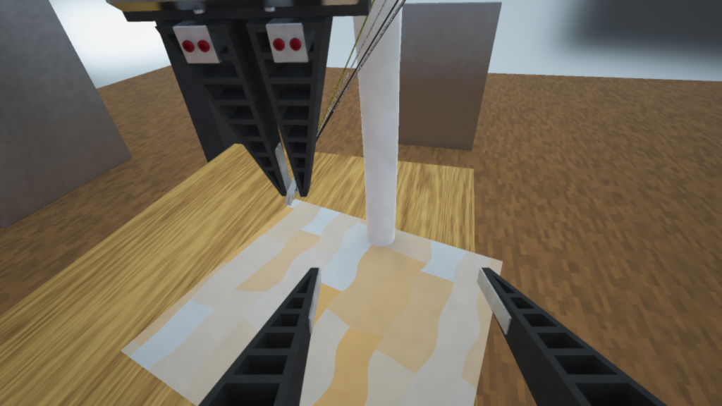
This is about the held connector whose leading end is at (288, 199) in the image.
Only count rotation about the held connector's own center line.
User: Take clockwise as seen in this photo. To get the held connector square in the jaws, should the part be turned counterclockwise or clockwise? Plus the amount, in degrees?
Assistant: 20° counterclockwise
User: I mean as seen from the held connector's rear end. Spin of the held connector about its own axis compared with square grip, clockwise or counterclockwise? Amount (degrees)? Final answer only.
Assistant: 20° counterclockwise
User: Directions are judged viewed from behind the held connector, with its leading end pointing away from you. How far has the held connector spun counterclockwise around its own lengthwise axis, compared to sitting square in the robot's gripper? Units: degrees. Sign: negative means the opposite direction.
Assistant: 20
